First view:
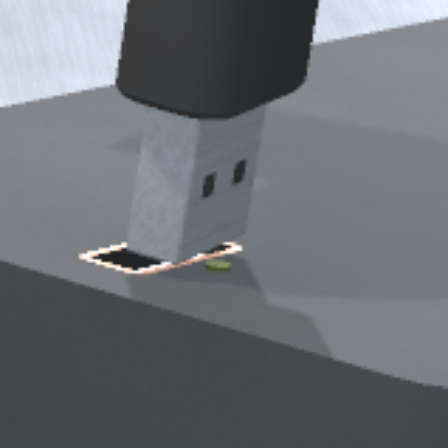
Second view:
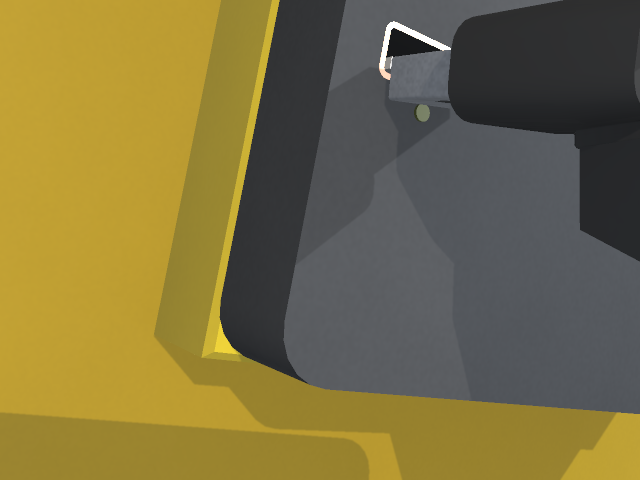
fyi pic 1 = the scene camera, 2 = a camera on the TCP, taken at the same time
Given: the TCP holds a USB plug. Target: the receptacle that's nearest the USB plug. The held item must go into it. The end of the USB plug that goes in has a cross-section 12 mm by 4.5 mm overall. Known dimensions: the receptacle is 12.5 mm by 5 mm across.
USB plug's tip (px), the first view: (185, 242)
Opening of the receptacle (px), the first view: (161, 252)
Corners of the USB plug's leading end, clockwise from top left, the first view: (123, 251), (194, 219), (246, 235), (177, 267)
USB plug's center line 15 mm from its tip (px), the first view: (216, 50)
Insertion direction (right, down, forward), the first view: [-0.11, 0.92, 0.37]
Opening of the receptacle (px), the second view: (429, 67)
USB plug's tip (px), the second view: (431, 85)
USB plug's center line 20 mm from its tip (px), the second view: (586, 73)
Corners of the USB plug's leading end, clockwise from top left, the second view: (390, 56), (472, 71), (468, 111), (386, 99)
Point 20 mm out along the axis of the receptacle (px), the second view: (583, 35)
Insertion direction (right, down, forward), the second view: [-0.56, -0.06, 0.83]
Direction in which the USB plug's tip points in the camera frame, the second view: [-0.54, -0.13, 0.83]
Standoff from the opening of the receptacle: 1 mm
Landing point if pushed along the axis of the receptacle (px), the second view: (423, 86)
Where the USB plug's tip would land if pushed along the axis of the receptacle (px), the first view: (184, 260)
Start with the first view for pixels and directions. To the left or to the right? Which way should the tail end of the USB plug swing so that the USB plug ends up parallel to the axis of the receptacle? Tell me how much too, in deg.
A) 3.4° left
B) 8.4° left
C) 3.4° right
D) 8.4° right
A
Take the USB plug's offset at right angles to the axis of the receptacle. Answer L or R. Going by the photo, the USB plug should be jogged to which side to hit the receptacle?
L
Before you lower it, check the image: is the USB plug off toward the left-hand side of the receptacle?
No
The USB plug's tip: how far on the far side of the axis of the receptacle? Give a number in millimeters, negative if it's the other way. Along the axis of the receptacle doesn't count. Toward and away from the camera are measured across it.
-2
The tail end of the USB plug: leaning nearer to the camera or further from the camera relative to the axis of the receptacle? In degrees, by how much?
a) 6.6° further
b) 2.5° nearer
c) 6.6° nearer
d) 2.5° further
b
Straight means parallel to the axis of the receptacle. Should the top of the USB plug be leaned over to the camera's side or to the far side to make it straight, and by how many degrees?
To the far side, 2.5 degrees.
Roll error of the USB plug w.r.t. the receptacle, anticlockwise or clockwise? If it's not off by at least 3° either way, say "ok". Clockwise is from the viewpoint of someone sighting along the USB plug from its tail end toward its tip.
Anticlockwise
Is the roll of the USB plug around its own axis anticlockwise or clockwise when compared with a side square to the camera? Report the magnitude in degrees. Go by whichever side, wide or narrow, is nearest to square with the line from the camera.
Clockwise, 23.6°
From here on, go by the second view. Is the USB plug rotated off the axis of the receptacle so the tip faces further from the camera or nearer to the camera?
Further
